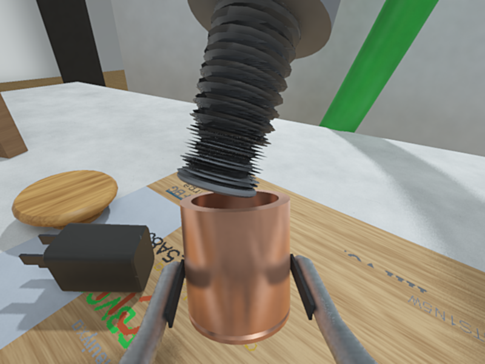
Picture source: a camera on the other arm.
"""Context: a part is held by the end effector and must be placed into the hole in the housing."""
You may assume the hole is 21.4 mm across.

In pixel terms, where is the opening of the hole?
[234, 198]

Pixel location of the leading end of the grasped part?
[216, 186]

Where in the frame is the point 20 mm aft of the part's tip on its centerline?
[238, 101]

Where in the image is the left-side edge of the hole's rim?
[191, 200]

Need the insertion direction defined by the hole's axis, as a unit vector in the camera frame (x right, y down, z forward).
[0.04, 0.99, 0.16]

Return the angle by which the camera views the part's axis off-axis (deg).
81°

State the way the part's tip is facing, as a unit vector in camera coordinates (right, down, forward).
[-0.26, 0.96, 0.14]

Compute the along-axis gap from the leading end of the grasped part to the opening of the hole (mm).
3 mm

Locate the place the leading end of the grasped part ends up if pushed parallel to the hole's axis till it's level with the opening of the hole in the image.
[217, 199]

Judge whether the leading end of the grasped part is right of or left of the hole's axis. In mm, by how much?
left, 4 mm

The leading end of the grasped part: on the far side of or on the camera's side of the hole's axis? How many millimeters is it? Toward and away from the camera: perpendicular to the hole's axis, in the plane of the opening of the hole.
camera's side, 1 mm

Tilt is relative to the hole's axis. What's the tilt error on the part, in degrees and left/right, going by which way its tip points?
17° left

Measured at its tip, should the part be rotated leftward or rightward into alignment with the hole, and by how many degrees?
Rightward, 17°
